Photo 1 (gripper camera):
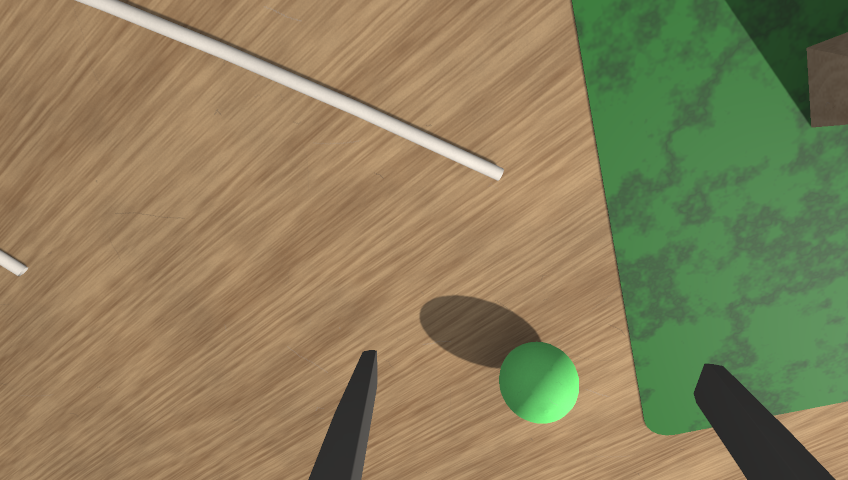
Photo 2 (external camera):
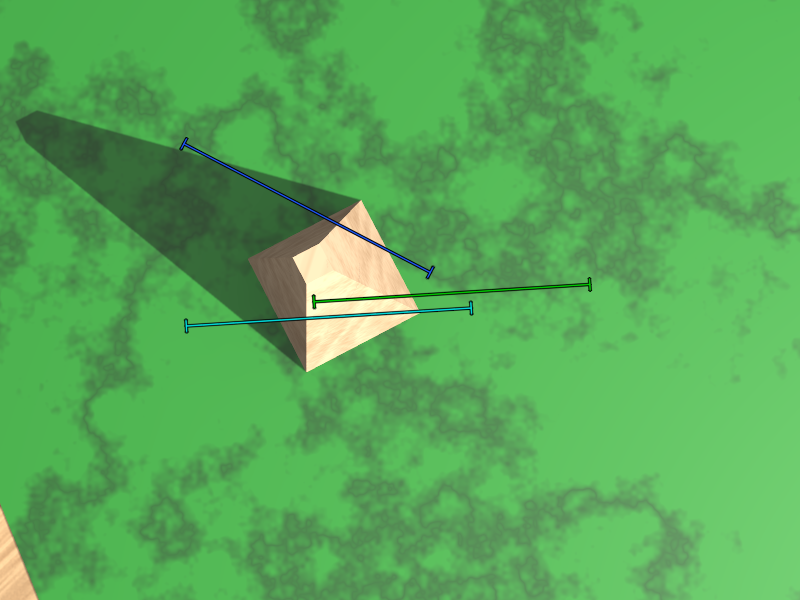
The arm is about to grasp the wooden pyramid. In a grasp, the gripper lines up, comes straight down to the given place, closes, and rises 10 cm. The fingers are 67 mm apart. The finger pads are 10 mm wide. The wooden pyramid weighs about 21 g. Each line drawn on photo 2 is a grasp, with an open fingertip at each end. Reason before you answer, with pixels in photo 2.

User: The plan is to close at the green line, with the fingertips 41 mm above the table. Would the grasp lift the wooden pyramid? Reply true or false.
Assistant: Open fingertips: [314, 301] and [589, 284]
Way in: a finger hits the wooden pyramid at [303, 278].
Answer: false
